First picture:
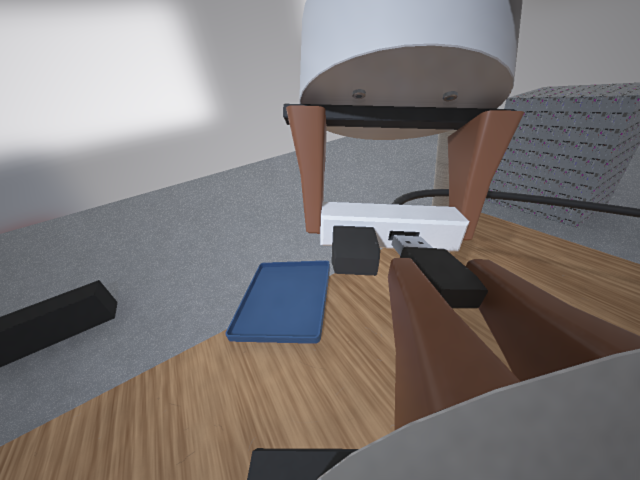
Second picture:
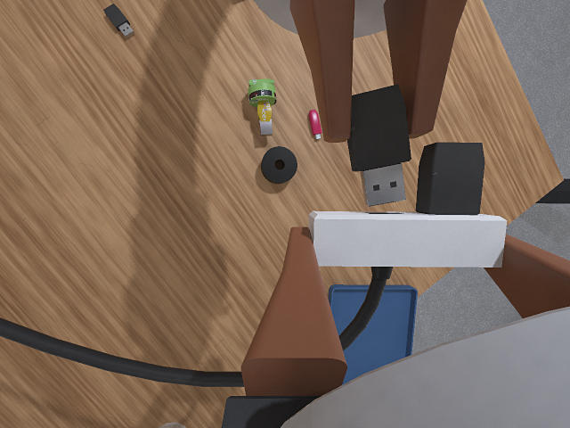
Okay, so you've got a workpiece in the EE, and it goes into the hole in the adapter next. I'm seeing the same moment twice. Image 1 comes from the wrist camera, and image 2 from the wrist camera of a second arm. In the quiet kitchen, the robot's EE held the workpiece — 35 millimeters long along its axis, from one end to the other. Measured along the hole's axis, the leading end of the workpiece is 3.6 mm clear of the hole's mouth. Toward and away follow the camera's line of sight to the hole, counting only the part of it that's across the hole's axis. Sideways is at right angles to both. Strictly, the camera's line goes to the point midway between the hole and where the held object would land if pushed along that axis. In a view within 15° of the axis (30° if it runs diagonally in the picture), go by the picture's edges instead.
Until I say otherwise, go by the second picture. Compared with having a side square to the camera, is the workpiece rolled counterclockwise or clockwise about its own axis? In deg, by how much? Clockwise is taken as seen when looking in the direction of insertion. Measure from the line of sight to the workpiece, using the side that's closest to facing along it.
17° counterclockwise

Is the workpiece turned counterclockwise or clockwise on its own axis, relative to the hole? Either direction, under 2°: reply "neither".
Clockwise

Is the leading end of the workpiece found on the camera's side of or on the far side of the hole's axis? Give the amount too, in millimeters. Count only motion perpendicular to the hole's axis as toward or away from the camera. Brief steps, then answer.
The second picture: leading end at (384, 202), hole at (384, 213)
The first picture: leading end at (406, 240), hole at (403, 236)
Let g be the gap along the axis, d the offset away from the second picture's camera, and s the offset to the right in the second picture
s ≈ -0.1 mm
In the second picture it looks 3.5 mm out along the axis: 1.0 g + 0.09 d = 3.5
In the first picture it looks 0.1 mm across the axis (right is positive): -0.82 d - 0.57 s = 0.1
Solving: g = 3.5 mm, d = -0.1 mm
Answer: 0.1 mm to the camera's side

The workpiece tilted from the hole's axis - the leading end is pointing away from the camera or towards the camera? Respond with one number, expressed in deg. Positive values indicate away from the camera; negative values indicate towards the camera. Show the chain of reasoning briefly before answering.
If it were straight, the workpiece would be seen about 87° from end-on
It's seen about 80° from end-on
Its rear end leans 87 - 80 = 7° towards the camera, so its leading end points away from the camera
Answer: 7

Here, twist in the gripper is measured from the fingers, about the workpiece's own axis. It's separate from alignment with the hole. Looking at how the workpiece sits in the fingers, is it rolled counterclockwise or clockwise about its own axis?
Clockwise

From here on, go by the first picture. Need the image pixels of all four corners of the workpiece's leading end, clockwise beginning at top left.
(393, 234), (421, 236), (417, 246), (390, 244)

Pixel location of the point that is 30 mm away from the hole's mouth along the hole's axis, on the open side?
(425, 284)

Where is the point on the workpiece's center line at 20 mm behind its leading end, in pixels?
(433, 269)

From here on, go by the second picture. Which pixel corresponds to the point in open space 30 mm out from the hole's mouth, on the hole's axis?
(389, 120)

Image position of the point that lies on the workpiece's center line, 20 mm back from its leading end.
(376, 141)

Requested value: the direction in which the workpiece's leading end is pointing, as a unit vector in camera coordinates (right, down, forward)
[0.20, 0.97, 0.15]

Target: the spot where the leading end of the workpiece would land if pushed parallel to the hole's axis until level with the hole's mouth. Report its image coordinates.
(384, 213)

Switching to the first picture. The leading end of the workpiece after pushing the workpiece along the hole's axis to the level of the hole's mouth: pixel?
(404, 236)
